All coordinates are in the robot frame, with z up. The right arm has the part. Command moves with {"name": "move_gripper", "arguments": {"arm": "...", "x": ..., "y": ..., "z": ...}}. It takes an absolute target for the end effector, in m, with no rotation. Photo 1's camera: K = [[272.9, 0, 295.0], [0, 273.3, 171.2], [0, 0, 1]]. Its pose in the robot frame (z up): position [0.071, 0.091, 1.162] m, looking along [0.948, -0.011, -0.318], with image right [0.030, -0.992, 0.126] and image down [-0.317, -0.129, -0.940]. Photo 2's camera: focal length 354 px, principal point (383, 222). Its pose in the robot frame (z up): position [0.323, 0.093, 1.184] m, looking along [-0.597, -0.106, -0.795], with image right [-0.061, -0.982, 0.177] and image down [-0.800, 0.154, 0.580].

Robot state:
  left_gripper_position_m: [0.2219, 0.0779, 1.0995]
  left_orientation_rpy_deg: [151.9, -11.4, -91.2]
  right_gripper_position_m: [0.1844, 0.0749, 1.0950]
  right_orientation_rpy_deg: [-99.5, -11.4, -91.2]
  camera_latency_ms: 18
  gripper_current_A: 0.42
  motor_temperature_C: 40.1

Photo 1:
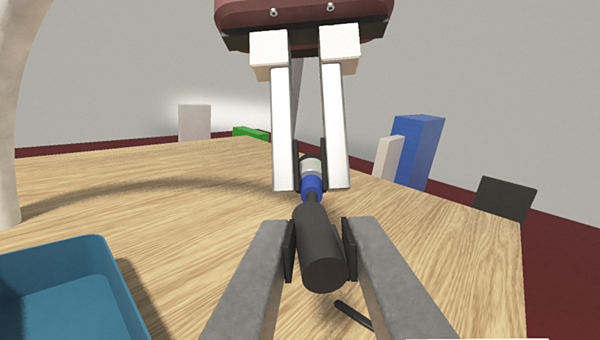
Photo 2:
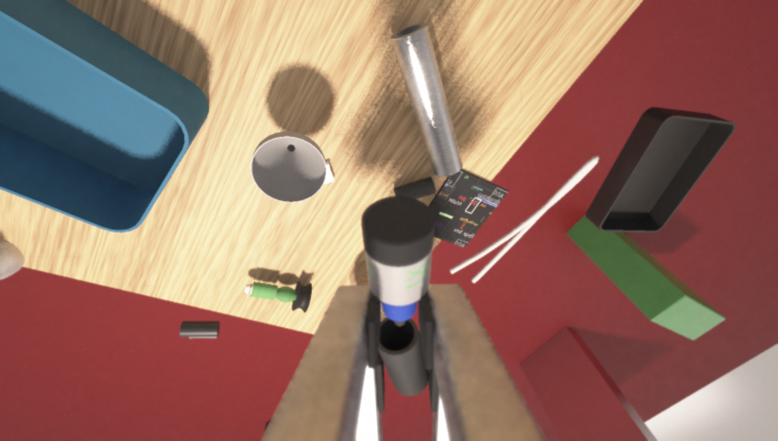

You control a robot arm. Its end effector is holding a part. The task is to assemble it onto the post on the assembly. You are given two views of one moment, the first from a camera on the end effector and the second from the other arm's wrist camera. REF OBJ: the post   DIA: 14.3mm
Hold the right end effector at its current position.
{"name": "move_gripper", "arguments": {"arm": "right", "x": 0.1844, "y": 0.0749, "z": 1.0950}}
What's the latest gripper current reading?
0.42 A
